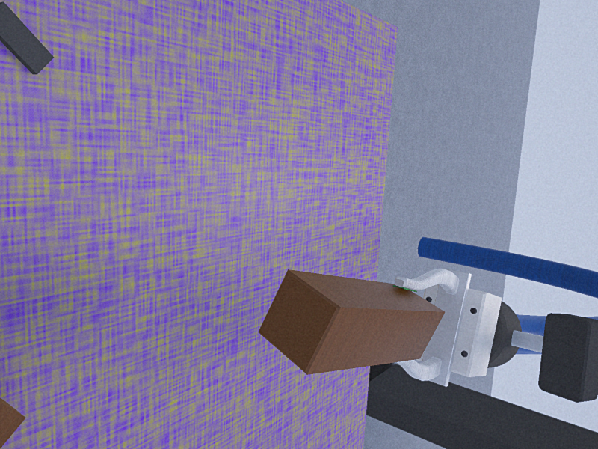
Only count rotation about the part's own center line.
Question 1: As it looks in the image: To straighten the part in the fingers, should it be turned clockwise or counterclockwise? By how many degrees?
counterclockwise, 17.2 degrees
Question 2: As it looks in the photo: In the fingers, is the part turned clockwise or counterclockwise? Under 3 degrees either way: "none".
clockwise
